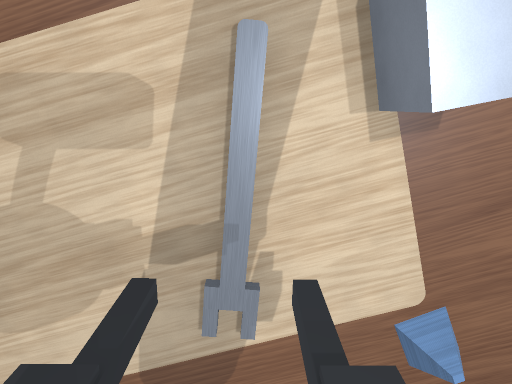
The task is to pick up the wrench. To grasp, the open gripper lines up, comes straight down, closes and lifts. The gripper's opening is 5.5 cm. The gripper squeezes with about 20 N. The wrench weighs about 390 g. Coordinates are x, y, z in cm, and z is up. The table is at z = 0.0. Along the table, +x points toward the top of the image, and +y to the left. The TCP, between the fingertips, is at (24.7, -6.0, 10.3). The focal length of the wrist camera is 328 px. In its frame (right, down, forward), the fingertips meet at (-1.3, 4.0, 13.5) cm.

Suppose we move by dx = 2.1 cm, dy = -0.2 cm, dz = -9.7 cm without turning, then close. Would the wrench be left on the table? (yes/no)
no

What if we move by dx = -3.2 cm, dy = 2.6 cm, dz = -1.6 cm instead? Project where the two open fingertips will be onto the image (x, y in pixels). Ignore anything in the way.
(118, 331) and (233, 332)

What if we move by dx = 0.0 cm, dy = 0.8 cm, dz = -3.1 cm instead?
(158, 255) and (268, 256)

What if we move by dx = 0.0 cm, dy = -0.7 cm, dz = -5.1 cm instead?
(196, 240) and (294, 241)

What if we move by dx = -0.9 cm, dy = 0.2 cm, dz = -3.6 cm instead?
(174, 267) and (279, 268)
